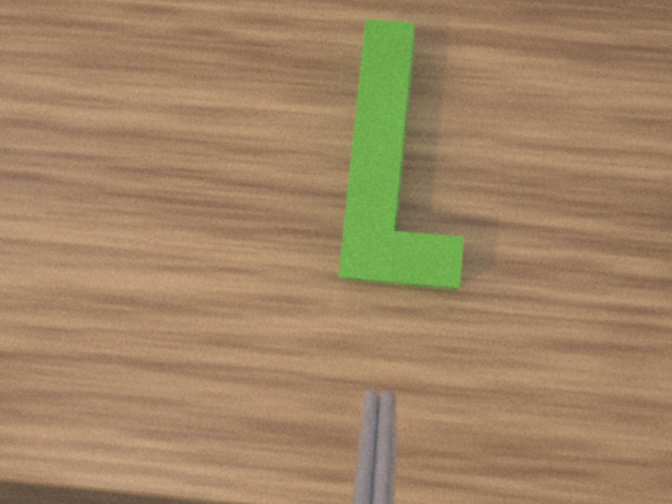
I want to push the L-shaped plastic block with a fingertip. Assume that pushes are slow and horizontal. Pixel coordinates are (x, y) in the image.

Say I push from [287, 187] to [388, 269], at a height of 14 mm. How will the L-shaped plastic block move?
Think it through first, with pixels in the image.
In the image, it goes mostly right.
The center of mass is at [388, 175].
The push's line passes below the center of mass.
Pushing right, below the center of mass, turns it counterclockwise.
Answer: It slides, and turns counterclockwise by about 20° (seen from above).
